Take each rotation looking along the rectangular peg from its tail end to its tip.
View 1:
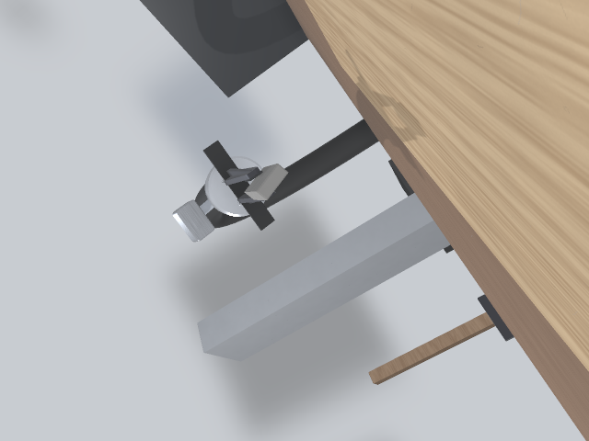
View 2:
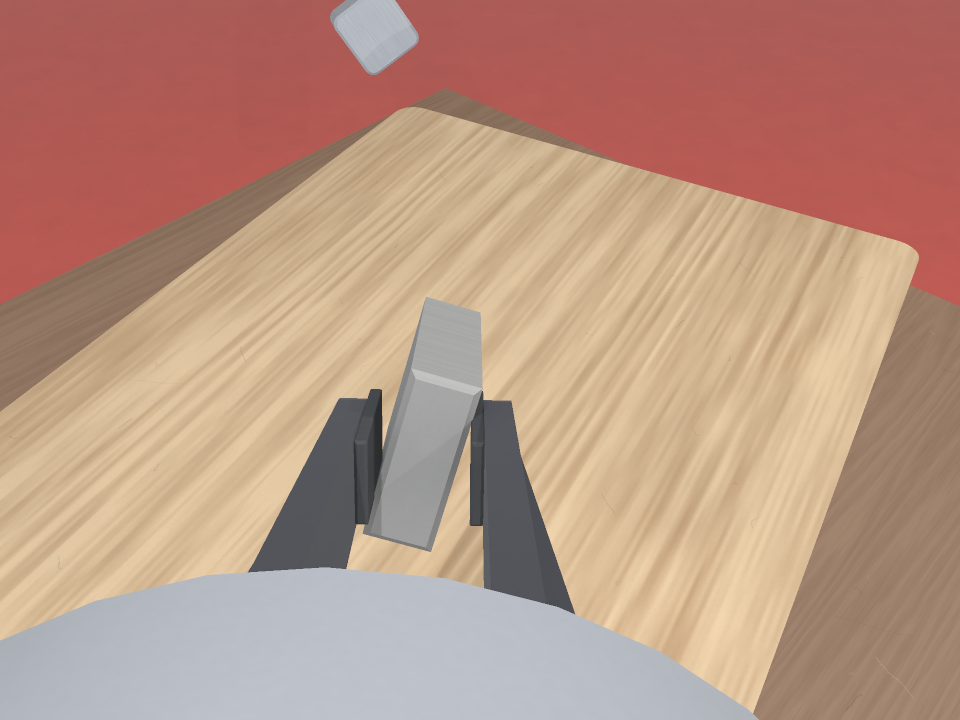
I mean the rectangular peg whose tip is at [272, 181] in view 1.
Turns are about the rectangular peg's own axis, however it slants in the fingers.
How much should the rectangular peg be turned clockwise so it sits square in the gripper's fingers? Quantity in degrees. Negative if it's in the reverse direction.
-16
